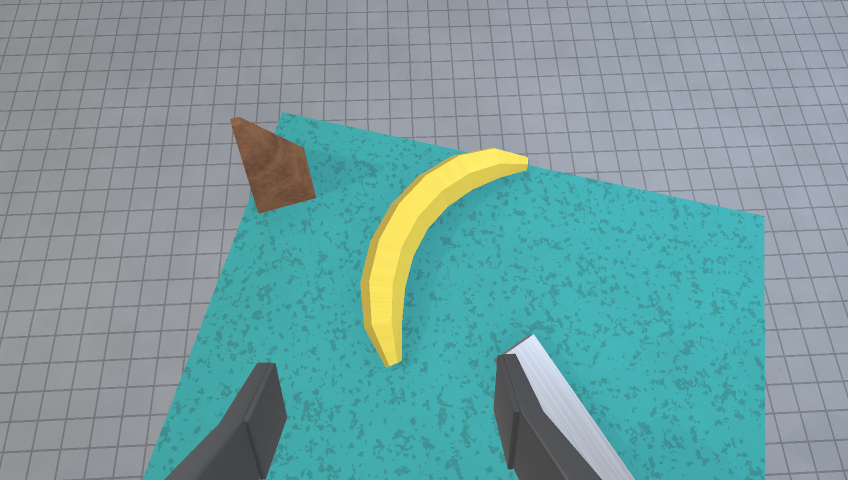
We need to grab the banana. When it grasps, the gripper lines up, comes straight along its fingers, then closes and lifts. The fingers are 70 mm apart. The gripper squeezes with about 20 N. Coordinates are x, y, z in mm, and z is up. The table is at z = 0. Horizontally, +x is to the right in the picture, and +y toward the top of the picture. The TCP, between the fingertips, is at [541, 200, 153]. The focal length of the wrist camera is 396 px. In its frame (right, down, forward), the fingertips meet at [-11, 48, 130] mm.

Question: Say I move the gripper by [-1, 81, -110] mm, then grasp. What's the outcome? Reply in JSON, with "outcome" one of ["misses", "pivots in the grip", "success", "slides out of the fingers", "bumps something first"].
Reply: {"outcome": "misses"}

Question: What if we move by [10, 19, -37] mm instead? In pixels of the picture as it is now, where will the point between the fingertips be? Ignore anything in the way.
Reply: [418, 331]

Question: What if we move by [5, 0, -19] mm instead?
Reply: [407, 382]
